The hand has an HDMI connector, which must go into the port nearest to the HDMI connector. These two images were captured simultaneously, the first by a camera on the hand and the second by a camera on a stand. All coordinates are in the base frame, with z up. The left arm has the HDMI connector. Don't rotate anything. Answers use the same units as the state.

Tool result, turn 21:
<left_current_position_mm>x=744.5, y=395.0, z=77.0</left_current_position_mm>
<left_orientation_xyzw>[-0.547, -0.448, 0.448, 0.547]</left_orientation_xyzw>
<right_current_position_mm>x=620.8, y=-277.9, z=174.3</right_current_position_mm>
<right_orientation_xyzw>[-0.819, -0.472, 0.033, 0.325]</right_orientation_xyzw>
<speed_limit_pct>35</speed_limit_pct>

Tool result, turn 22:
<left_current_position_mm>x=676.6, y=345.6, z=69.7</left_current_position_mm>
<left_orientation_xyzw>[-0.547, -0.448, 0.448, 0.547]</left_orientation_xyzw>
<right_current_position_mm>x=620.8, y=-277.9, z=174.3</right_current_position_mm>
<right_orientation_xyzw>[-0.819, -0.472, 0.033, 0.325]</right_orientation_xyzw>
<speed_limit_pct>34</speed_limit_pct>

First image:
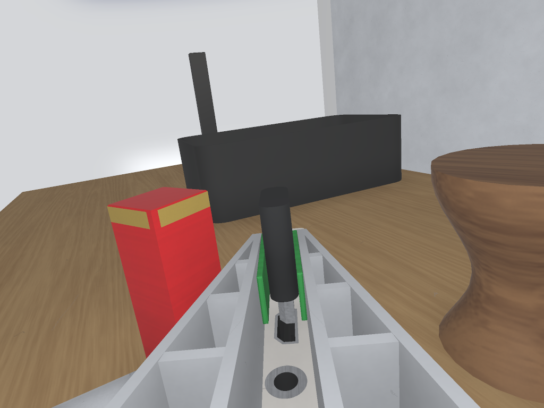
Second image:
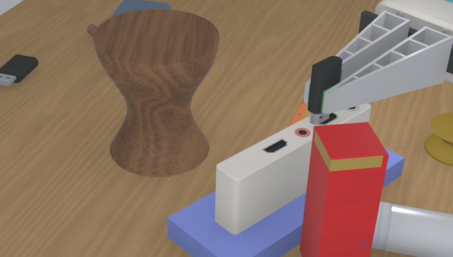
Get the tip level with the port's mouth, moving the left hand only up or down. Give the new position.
x=676.6, y=345.6, z=68.3
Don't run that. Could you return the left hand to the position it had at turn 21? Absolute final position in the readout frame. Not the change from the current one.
x=744.5, y=395.0, z=77.0
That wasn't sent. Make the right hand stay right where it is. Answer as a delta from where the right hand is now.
x=0.0, y=0.0, z=0.0
